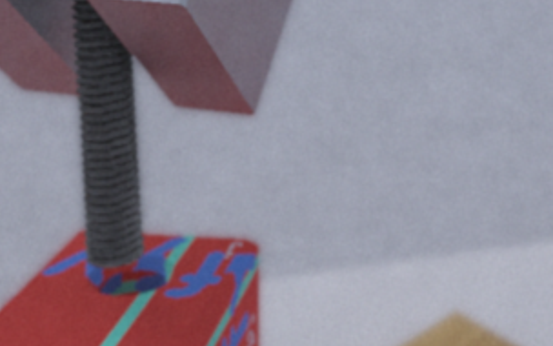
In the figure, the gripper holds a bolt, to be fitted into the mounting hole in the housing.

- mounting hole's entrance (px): [132, 275]
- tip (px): [115, 256]
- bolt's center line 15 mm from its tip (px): [106, 90]
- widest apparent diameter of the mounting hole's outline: 68 px
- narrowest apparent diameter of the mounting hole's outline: 29 px
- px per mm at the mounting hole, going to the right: 11.7
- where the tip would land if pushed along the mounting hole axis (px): [116, 288]
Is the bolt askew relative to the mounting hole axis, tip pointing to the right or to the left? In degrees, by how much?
2° right
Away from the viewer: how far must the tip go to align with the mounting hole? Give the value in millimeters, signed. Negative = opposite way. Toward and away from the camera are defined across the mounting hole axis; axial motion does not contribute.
2.2
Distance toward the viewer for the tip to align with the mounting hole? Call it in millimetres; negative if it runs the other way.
-2.2
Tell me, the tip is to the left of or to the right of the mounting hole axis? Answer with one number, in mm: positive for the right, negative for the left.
-1.4
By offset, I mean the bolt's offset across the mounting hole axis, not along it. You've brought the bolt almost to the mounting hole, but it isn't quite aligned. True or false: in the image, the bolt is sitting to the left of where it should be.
True
